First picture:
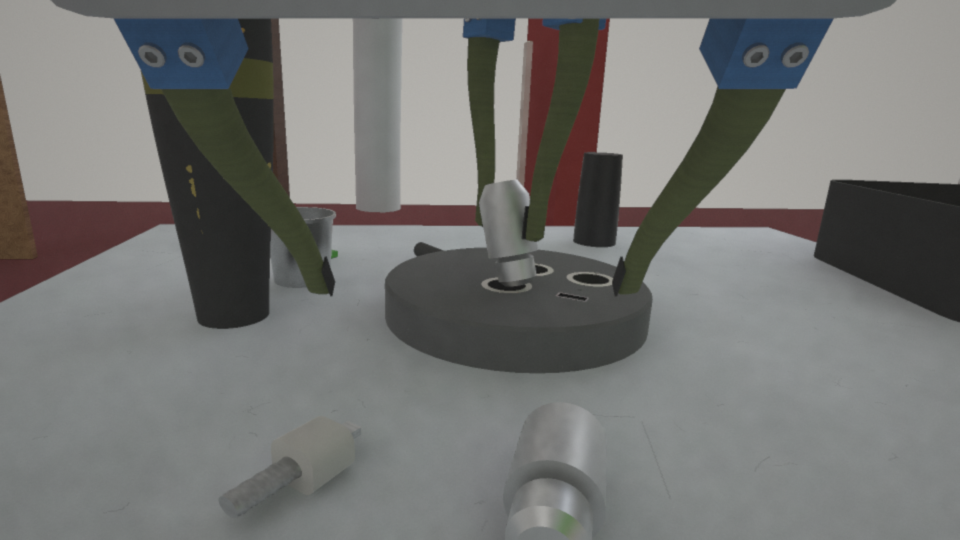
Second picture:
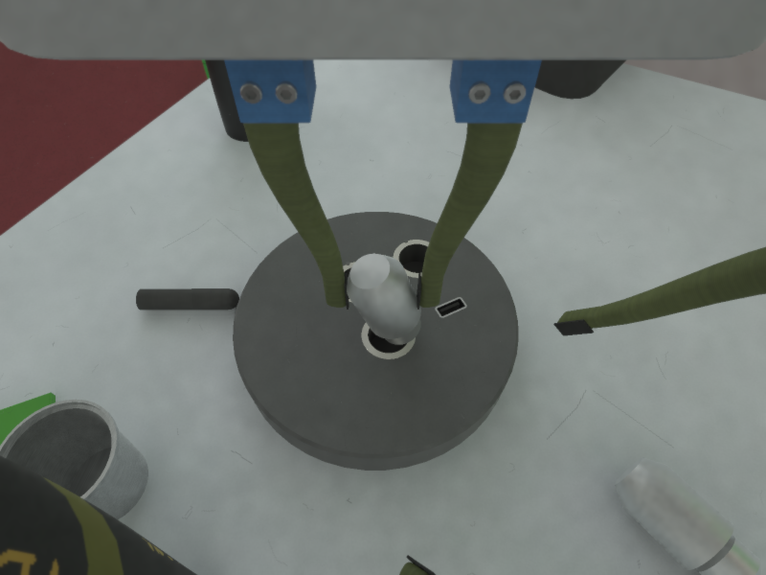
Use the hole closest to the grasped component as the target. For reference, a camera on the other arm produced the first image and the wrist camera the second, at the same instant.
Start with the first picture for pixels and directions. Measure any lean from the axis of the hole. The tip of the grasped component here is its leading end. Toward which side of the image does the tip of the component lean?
Right
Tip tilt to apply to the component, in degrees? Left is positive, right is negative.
+13°
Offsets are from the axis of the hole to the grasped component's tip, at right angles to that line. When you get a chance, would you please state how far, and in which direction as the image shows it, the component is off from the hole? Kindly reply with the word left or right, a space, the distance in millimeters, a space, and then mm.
right 5.4 mm
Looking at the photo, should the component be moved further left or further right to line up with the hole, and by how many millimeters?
Further left, 5.4 mm
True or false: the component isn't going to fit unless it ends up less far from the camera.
False
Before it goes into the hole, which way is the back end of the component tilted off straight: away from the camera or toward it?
The back end is tilted 10° away from the camera.
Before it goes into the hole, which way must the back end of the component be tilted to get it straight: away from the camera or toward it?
The back end must be tilted 10° toward the camera.
